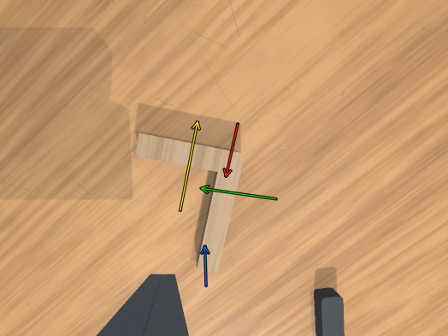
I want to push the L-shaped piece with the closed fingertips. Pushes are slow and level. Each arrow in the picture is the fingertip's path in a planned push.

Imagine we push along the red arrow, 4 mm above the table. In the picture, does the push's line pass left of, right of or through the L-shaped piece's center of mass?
Right of it

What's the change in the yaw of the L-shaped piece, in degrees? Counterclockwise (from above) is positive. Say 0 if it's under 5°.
-16
